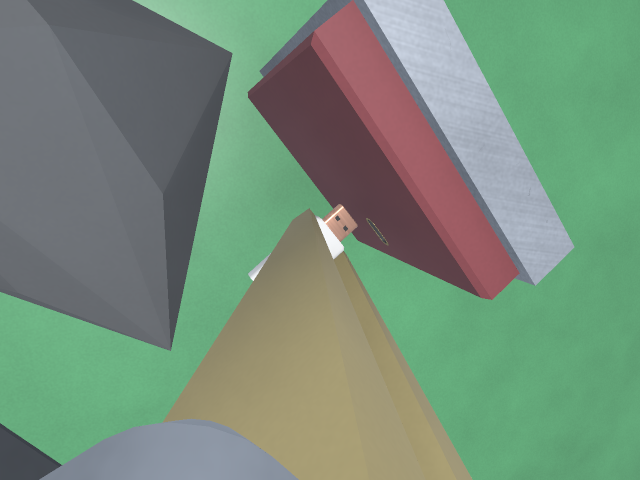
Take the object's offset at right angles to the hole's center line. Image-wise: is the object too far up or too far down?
Too far up
